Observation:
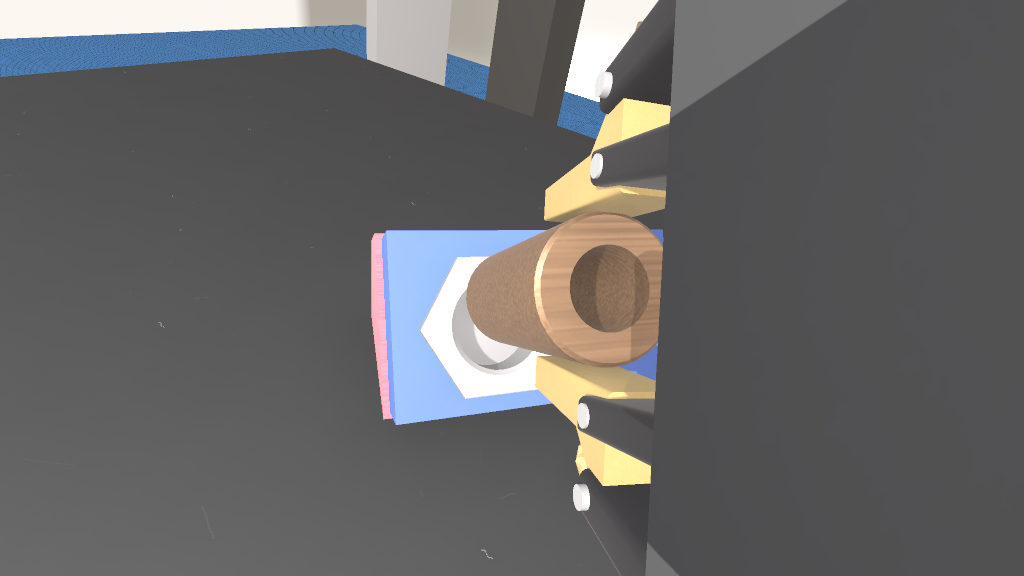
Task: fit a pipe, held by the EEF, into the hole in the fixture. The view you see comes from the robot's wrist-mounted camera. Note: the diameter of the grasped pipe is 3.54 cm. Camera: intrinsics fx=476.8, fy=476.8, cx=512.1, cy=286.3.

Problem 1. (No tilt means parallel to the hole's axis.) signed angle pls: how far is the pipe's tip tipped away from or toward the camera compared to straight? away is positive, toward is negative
+3.3°
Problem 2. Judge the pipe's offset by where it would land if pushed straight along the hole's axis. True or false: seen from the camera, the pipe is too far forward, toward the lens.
True
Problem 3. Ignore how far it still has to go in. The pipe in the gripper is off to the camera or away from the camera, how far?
To the camera, 2.7 mm.
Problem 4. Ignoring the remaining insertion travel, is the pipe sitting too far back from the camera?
No.
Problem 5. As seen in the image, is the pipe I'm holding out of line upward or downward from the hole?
upward
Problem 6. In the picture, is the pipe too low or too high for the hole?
It's too high in the picture.
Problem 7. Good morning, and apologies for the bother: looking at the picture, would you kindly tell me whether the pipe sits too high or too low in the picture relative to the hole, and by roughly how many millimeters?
Too high, by 11.0 mm
